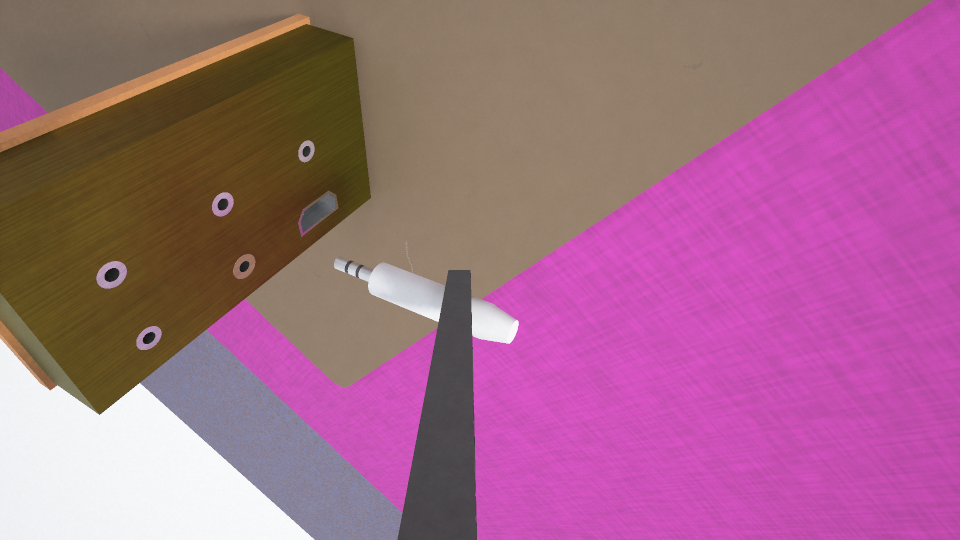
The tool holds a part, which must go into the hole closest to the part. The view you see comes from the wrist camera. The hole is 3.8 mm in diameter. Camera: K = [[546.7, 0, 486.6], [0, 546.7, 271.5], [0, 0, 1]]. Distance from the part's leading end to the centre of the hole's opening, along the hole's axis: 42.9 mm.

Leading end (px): [336, 262]
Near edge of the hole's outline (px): [218, 202]
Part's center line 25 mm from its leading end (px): [414, 292]
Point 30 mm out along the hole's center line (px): [301, 241]
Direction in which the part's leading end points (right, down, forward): [-0.88, -0.31, 0.37]
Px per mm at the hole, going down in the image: 3.5
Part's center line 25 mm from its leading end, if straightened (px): [414, 298]
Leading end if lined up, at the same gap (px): [338, 258]

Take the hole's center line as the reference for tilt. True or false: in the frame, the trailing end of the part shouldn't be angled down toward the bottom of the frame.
False

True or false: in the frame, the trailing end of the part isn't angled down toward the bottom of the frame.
True

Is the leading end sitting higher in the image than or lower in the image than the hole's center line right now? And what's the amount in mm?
1.0 mm lower

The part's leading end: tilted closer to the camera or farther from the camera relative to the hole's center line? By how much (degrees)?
4° farther

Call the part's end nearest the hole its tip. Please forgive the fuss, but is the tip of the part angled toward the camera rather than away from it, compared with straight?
No
